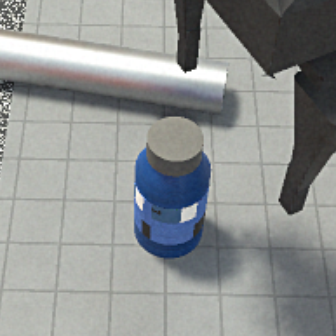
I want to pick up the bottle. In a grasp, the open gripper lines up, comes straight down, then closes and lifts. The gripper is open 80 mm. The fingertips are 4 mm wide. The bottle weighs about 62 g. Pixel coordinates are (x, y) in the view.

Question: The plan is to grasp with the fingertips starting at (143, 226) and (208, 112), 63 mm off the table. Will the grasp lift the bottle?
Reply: Yes
